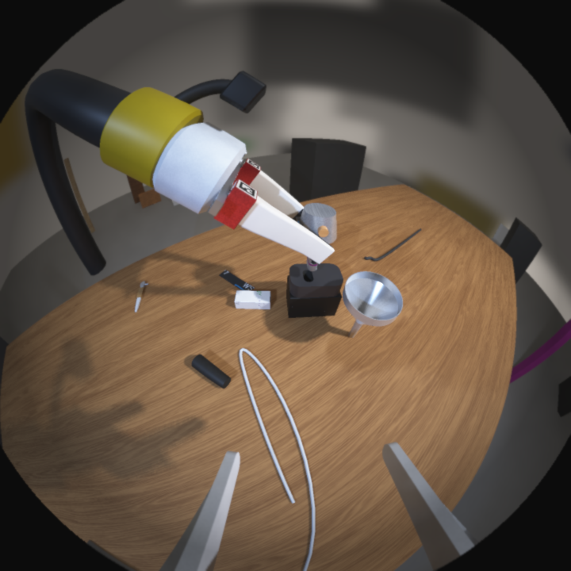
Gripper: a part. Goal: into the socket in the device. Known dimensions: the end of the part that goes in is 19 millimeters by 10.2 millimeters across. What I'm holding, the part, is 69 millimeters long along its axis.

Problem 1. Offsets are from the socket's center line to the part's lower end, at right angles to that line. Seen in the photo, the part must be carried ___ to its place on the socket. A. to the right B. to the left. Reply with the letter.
B
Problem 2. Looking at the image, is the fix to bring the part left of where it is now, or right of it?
The fix is to bring it left.
